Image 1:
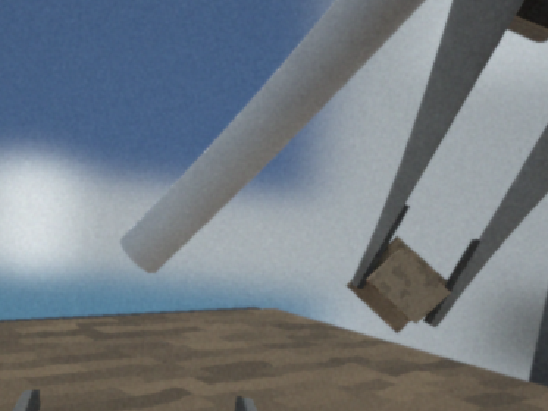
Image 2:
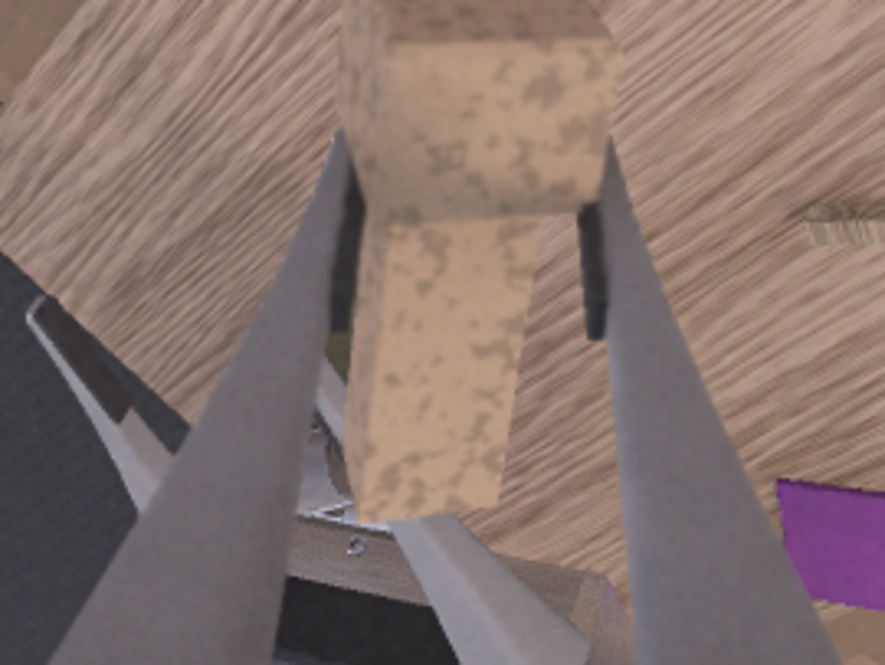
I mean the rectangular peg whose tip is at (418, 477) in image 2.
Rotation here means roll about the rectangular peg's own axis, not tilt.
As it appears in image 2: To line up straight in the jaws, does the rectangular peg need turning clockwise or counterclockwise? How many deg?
16° clockwise
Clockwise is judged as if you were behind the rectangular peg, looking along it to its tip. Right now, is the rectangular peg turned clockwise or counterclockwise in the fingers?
counterclockwise
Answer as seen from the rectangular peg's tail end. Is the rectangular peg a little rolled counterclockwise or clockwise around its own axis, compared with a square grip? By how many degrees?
16° counterclockwise
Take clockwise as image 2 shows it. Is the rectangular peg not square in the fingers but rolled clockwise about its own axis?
no
